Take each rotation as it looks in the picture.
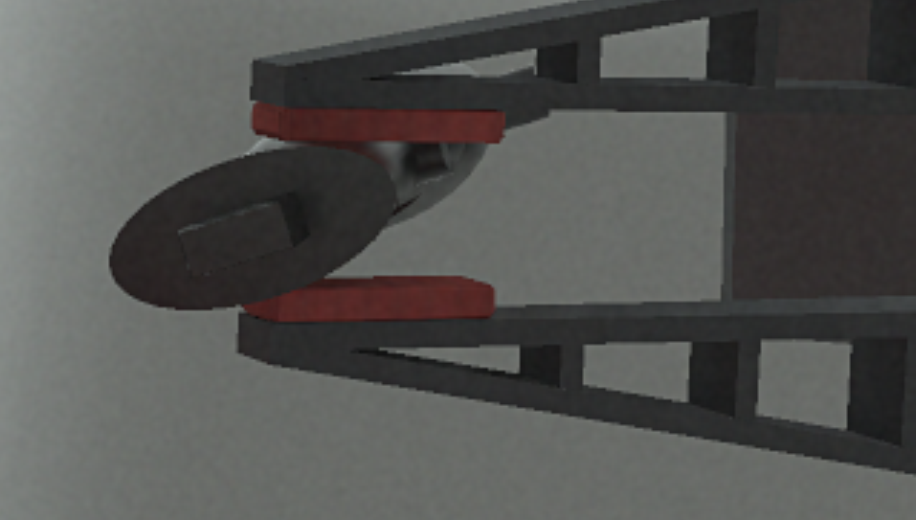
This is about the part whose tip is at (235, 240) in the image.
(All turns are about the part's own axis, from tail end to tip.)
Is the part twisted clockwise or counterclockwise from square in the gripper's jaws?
Counterclockwise
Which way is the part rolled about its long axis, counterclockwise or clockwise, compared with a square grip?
Counterclockwise
